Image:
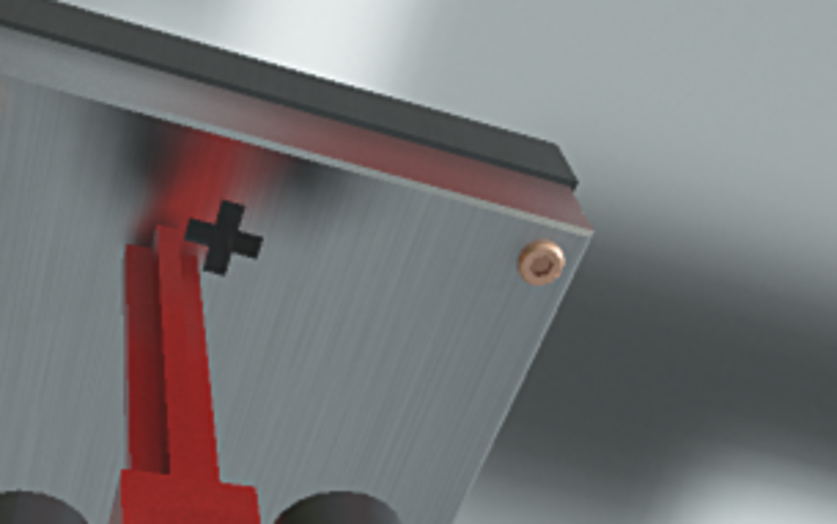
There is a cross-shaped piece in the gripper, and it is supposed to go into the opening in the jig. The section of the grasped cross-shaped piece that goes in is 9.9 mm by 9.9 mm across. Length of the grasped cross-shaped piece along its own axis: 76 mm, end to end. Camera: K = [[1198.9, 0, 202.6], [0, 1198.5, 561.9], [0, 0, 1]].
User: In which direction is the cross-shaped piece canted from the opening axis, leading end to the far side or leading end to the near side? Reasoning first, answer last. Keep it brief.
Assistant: If it were straight, the cross-shaped piece would be seen about 24° from end-on
It's seen about 31° from end-on
Its tail end leans 31 - 24 = 7° to the far side, so its leading end points to the near side
So: Near side

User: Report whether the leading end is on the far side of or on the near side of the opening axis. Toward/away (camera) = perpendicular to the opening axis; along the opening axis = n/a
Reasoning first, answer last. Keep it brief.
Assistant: Leading end at [159, 257], opening at [223, 238]
Gap along the axis ≈ 0.8 mm
Pushed straight in, it lands at [160, 255]
Its miss has a component of 25.8 px to the far side
Scale that way ≈ 7.06 px/mm
Offset = 25.8 / 7.06 = 3.7 mm
So: Far side

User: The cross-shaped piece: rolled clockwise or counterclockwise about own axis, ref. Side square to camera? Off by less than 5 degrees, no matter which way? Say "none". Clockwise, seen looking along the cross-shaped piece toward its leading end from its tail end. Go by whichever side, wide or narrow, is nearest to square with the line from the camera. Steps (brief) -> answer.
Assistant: Across its leading end, its midline runs from [123, 251] to [195, 263]
Square to the camera, that would run from [123, 259] to [196, 255]
So it's rolled about 14° clockwise
So: Clockwise

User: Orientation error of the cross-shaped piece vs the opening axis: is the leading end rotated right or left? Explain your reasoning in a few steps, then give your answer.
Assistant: Leading end at [159, 257]
50 mm back along its center line: [173, 506]
If it were straight, that would be at [122, 455]
The difference has a component of 57.5 px right
At about 9.65 px/mm, that's 57.5 / 9.65 = 6.0 mm
Its tail end leans asin(6.0 / 50) = 7° that way, so its leading end points left
So: Left
